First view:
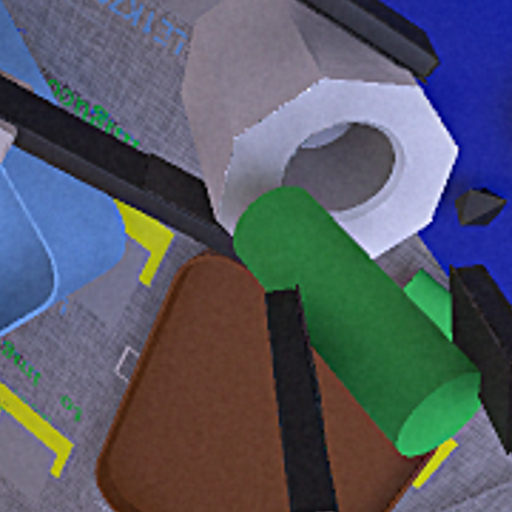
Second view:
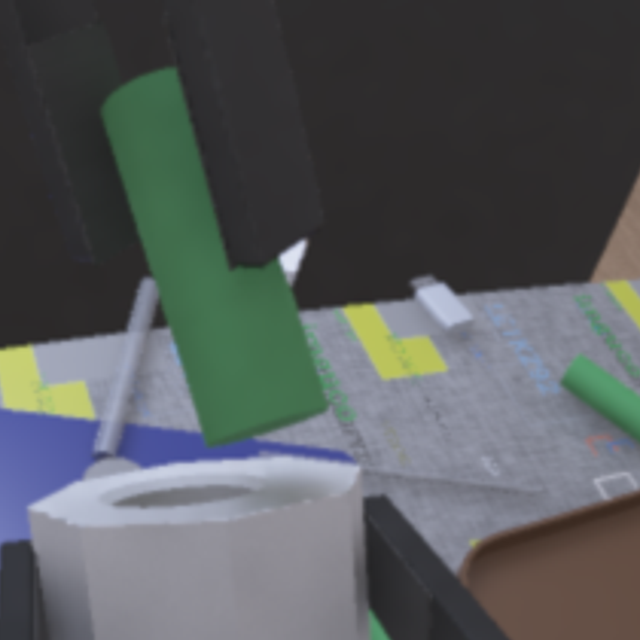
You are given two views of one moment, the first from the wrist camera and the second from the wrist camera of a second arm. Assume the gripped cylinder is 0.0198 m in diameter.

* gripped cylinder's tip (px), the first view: (274, 225)
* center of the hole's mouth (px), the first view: (344, 173)
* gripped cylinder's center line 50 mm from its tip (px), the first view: (418, 387)
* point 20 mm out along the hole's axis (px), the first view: (372, 232)
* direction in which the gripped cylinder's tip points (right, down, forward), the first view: [-0.55, -0.57, 0.61]
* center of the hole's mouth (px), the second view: (181, 489)
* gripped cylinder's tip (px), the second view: (268, 428)
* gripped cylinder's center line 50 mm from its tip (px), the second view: (172, 136)
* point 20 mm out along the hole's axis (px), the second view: (169, 369)
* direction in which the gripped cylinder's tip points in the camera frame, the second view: [0.29, 0.95, -0.09]
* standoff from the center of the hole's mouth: 10.2 mm
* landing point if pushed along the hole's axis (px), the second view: (273, 493)
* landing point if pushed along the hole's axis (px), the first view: (263, 195)
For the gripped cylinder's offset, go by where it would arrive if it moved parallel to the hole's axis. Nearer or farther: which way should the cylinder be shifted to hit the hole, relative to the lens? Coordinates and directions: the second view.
Farther
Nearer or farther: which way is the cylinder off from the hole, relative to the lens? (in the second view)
Nearer
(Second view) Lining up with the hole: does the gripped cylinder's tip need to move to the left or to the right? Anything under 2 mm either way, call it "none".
left
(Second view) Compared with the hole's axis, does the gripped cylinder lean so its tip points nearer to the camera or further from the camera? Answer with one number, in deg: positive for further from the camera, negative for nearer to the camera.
-12
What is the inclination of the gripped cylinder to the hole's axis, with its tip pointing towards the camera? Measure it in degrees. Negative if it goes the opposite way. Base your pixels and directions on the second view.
+12
